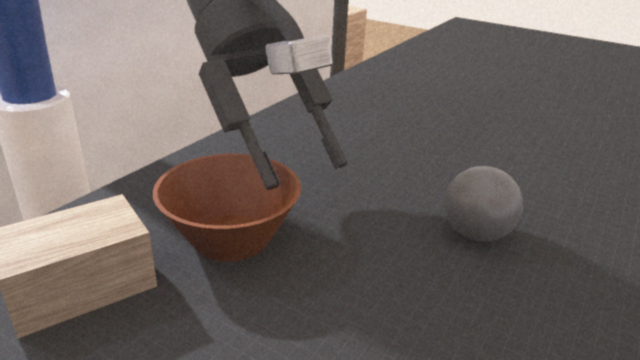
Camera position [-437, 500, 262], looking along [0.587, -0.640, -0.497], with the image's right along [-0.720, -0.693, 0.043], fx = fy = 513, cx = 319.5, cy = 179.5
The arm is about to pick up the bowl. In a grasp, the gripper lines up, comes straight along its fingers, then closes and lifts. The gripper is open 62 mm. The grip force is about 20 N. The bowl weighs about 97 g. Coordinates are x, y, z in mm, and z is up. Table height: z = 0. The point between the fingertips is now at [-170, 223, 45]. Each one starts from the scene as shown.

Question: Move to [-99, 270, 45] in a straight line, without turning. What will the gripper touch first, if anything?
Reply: The bowl

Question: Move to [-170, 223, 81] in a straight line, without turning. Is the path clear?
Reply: Yes.
